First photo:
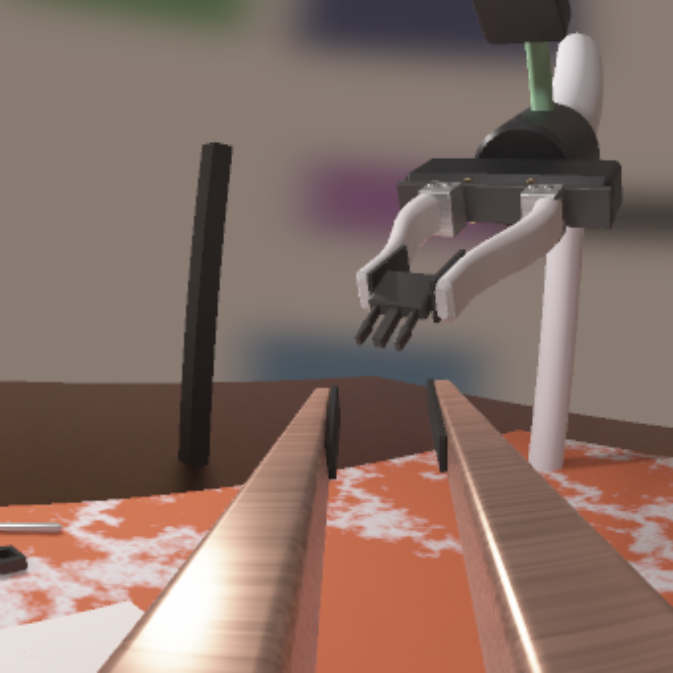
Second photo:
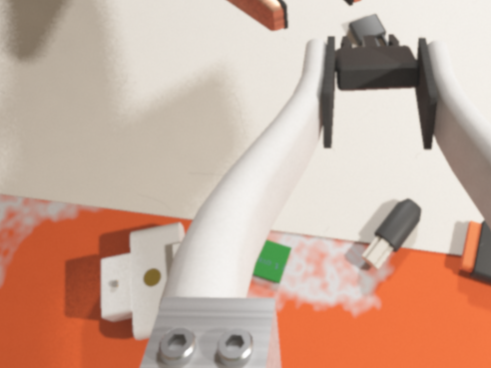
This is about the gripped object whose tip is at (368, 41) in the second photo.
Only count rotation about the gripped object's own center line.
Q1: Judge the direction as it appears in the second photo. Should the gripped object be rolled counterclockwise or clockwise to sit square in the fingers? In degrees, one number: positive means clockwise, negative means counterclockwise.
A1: 2.3

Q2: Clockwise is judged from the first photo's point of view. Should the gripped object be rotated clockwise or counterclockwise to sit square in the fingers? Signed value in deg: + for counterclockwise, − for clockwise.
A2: 2.3

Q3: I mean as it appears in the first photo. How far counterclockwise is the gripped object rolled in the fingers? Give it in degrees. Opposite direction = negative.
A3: -2.3

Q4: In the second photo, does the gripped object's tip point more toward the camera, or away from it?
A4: Away

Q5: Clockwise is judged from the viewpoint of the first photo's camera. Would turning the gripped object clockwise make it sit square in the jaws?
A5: No
